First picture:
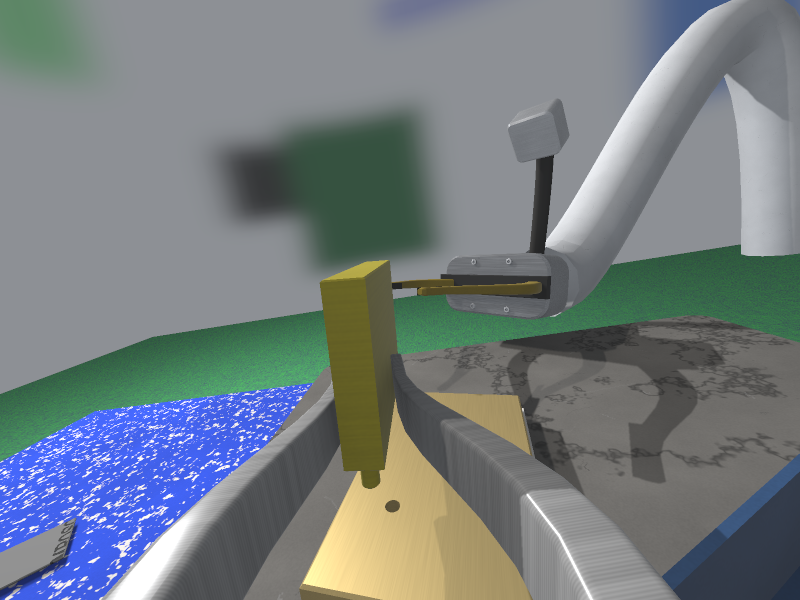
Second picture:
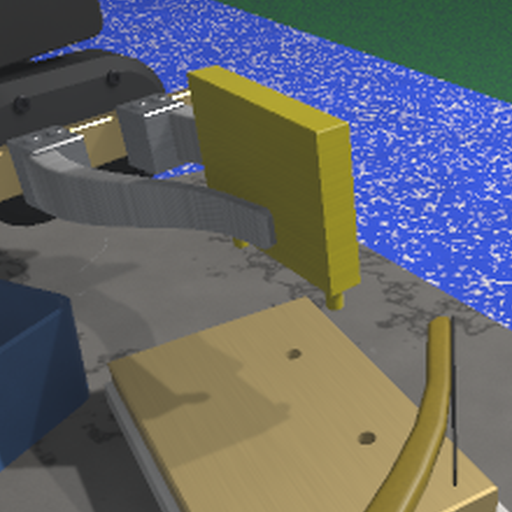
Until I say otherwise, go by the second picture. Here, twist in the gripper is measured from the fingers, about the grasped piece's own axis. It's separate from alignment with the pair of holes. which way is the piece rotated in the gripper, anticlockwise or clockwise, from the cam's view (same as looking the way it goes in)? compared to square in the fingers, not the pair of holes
clockwise

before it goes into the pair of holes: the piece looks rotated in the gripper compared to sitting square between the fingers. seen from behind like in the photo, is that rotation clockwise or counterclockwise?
clockwise

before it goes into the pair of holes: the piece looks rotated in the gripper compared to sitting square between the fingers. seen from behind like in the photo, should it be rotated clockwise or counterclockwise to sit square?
counterclockwise

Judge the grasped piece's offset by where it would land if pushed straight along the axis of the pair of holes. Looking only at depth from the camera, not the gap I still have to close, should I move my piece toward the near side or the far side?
Toward the near side.

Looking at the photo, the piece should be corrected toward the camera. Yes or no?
Yes

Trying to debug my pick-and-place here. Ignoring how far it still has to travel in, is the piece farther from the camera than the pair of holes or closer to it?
Farther

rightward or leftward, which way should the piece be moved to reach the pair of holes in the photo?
rightward

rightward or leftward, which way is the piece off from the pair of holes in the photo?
leftward

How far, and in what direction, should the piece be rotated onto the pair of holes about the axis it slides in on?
10 degrees clockwise
